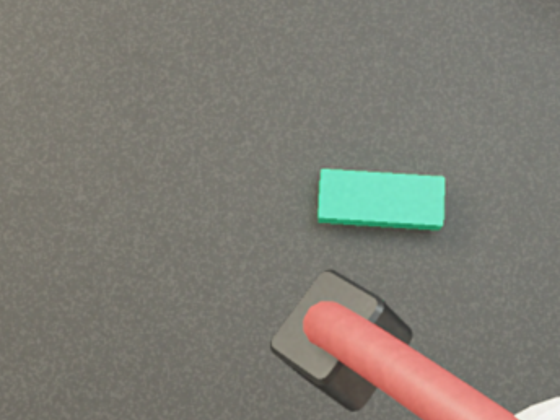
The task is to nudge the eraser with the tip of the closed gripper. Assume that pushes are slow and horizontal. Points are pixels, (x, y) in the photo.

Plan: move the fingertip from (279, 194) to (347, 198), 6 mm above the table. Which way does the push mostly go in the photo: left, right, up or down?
right

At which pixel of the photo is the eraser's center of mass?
(380, 200)

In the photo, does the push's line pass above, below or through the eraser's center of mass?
Through it

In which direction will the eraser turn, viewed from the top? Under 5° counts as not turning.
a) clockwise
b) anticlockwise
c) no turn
c
